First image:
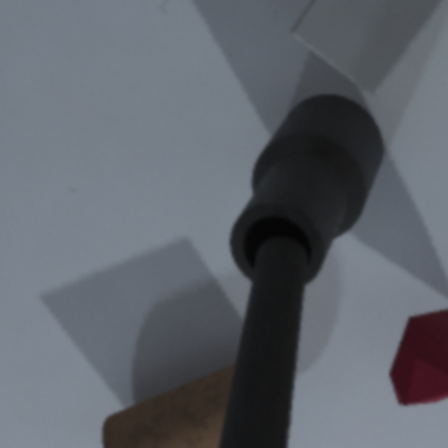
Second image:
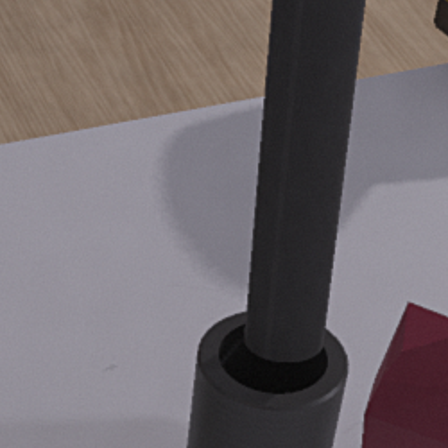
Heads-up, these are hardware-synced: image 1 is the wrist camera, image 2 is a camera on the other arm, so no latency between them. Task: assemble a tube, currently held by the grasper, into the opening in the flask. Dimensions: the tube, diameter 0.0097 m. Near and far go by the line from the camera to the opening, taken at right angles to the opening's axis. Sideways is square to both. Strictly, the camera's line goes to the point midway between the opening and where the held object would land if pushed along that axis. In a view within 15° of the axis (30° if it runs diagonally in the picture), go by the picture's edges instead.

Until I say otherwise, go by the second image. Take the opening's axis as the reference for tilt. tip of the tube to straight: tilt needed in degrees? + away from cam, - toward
+6.8°
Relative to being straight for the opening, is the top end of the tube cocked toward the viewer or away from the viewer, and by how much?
Away from the viewer, 6.8°
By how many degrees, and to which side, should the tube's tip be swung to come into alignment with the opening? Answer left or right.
2.9 degrees, left
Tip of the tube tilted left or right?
Right
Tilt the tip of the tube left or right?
Left
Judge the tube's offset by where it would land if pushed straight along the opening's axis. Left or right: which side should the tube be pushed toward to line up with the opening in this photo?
left
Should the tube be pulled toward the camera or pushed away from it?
pulled
